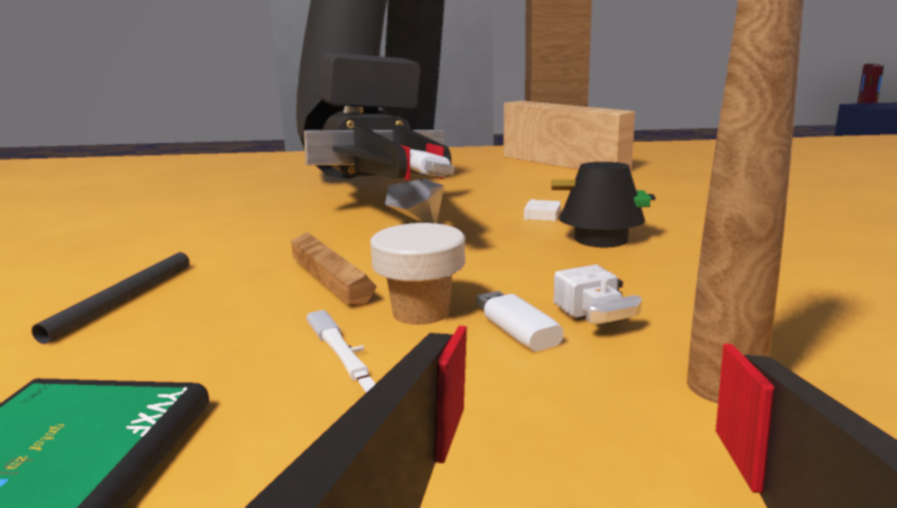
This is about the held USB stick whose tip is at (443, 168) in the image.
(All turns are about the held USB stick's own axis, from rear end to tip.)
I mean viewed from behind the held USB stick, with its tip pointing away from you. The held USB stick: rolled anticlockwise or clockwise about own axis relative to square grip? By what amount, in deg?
Anticlockwise, 10°
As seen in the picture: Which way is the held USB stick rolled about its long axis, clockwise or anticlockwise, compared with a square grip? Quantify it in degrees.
Clockwise, 10°
